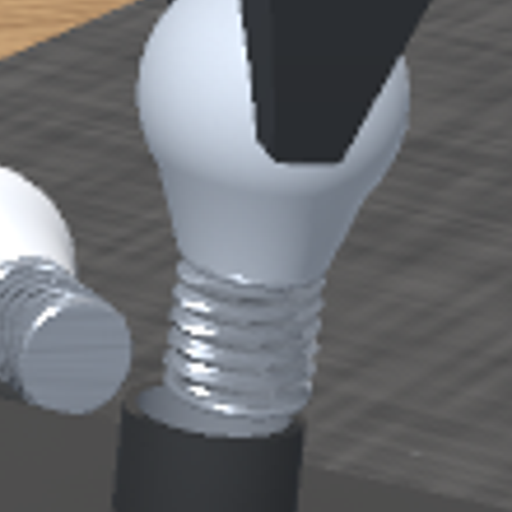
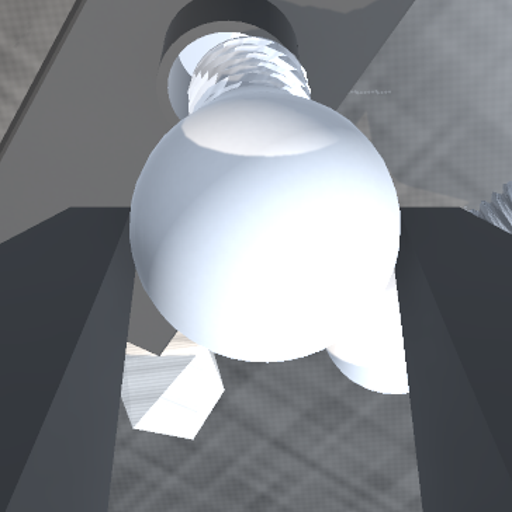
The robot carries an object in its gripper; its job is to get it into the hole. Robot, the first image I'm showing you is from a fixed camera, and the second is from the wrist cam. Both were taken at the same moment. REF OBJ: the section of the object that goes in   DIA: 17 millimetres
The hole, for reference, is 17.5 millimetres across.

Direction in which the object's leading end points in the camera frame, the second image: [-0.07, -0.54, 0.84]
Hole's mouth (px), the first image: [214, 409]
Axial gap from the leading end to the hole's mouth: 3.2 mm
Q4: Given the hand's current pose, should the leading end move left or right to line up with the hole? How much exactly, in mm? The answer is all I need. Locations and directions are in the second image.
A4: 2.8 mm left
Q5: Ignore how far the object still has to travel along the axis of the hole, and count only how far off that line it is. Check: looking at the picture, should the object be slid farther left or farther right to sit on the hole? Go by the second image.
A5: Farther left
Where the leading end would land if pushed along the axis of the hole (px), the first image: [233, 418]
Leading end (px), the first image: [235, 392]
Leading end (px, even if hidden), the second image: [248, 89]
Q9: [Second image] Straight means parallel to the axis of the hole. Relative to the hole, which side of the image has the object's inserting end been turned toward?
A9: Left
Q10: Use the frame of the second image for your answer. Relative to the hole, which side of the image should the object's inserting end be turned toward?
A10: Right
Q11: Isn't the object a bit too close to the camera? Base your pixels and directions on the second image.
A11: Yes
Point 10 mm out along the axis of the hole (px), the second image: [226, 120]
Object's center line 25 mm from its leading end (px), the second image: [259, 178]
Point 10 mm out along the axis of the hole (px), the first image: [222, 325]
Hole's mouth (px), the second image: [228, 89]
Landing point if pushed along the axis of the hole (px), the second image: [248, 79]
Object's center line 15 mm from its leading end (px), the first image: [251, 268]
